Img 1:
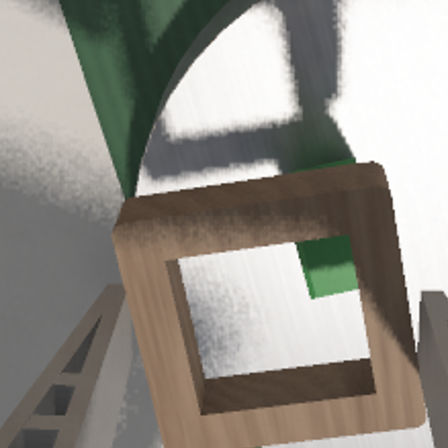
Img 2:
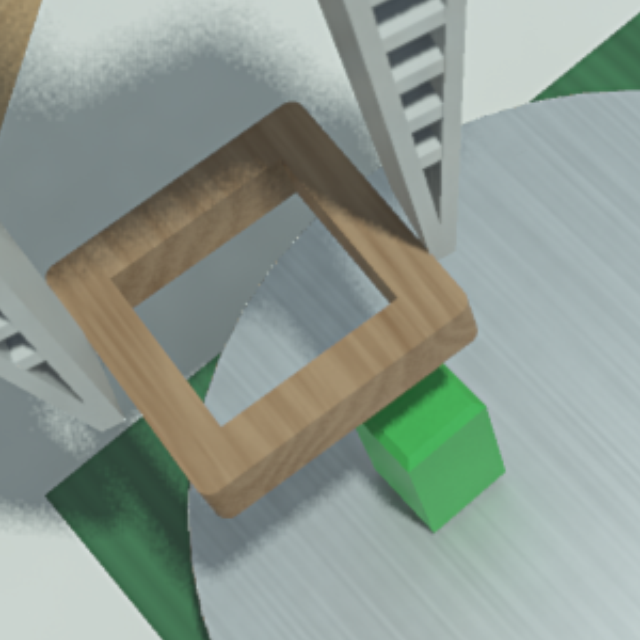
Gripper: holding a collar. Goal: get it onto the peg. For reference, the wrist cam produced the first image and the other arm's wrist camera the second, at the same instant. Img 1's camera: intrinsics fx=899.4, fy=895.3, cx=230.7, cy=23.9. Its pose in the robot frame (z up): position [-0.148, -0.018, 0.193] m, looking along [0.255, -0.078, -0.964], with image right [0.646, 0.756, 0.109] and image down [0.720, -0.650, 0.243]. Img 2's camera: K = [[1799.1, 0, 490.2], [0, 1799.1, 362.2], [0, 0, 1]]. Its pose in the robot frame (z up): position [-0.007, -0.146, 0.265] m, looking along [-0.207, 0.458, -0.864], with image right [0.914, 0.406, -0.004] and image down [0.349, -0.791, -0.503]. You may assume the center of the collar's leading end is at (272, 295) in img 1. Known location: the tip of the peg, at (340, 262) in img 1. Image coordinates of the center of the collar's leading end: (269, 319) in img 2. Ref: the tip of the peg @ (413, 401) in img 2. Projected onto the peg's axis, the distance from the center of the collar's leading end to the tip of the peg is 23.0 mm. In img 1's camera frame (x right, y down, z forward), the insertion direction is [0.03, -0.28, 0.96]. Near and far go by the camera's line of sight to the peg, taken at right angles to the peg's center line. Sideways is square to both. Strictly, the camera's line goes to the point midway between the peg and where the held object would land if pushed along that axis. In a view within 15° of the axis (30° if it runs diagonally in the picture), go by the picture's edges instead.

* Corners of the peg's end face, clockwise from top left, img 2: (354, 400), (418, 347), (472, 402), (408, 457)
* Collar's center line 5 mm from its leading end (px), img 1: (272, 314)

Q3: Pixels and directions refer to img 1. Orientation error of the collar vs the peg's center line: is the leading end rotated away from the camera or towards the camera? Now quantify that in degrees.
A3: Away, 1°
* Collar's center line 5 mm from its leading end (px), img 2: (258, 300)
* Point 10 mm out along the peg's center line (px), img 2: (401, 371)
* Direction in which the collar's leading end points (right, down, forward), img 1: [0.05, -0.26, 0.96]

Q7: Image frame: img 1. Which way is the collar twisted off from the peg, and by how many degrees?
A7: Clockwise, 4°

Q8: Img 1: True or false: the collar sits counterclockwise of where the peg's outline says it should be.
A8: False.
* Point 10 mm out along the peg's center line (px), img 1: (345, 294)

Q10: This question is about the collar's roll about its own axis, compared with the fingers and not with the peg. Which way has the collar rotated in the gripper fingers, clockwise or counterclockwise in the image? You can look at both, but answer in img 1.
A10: Counterclockwise
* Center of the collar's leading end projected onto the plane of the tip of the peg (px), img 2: (307, 393)
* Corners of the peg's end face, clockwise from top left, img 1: (300, 241), (364, 227), (379, 282), (316, 296)

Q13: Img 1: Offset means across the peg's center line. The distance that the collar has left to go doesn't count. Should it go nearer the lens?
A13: No
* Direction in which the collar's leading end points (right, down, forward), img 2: [0.14, 0.42, 0.90]
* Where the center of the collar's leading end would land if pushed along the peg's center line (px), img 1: (271, 219)
